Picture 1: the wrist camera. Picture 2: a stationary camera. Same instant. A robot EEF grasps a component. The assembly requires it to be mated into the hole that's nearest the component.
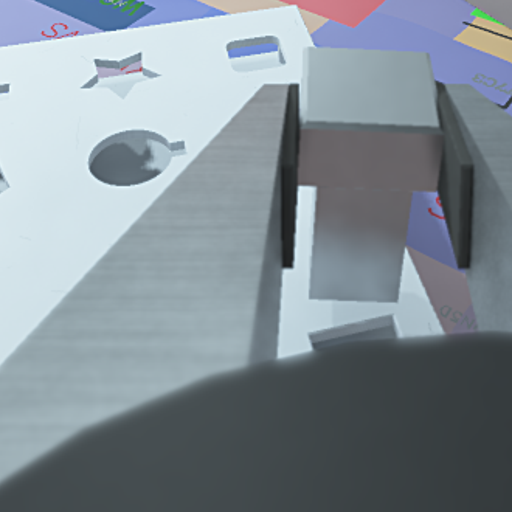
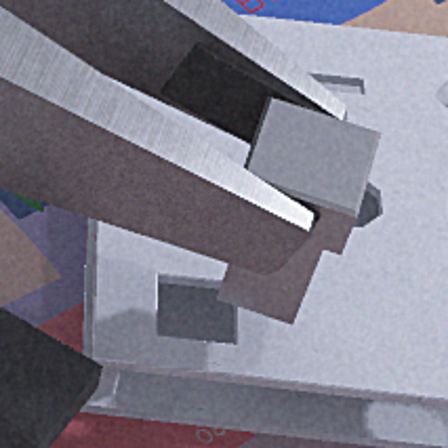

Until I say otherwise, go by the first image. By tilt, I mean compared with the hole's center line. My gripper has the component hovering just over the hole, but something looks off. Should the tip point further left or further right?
Further right.

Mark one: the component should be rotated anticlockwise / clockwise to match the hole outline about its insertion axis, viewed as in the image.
anticlockwise

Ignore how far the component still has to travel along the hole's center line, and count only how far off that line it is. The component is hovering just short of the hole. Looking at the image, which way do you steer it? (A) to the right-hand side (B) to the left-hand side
A

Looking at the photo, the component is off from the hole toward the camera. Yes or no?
No

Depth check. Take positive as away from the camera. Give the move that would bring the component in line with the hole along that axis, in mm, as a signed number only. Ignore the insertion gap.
-12.8

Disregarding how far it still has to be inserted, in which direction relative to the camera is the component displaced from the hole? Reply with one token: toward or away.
away

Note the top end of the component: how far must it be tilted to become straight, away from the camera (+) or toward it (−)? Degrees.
-2°

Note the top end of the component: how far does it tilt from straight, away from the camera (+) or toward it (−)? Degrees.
2°
